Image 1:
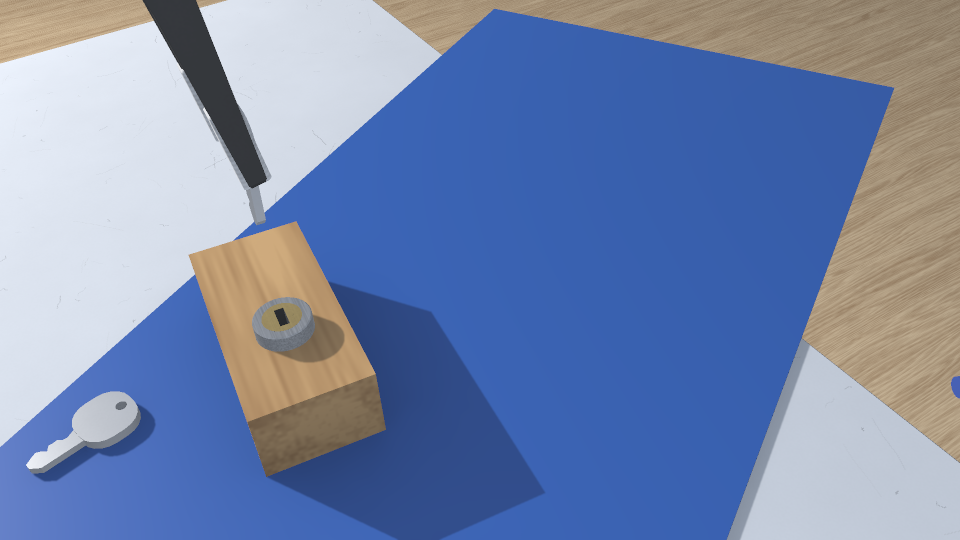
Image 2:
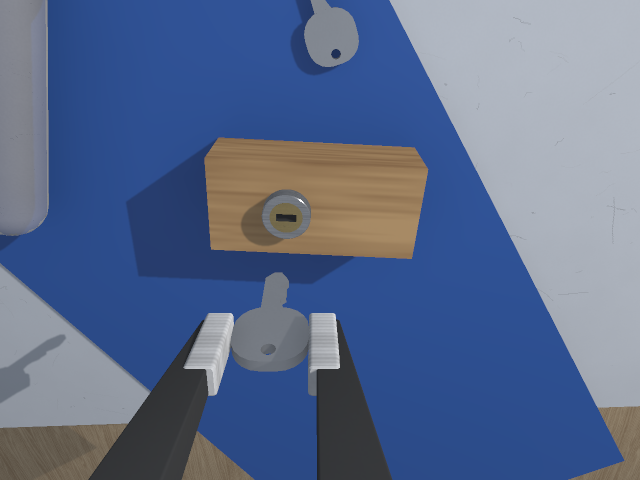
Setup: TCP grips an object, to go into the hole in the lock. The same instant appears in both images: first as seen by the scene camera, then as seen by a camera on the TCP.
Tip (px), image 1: (259, 222)
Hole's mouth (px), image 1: (281, 316)
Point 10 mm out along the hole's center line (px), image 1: (275, 295)
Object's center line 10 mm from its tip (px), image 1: (253, 196)
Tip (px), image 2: (278, 275)
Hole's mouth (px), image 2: (286, 217)
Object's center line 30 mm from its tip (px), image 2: (270, 339)
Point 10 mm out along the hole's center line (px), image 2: (284, 229)
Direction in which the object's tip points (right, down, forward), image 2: [0.01, -0.51, 0.86]
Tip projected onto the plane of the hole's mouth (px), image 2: (286, 220)
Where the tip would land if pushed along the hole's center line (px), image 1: (284, 315)
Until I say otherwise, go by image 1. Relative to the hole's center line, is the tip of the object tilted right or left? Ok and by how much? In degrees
Left, 2 degrees
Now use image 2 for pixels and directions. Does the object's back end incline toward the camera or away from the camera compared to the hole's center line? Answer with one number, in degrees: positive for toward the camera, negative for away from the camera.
-2
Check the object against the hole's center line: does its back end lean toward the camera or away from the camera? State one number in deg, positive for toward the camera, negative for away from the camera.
-2
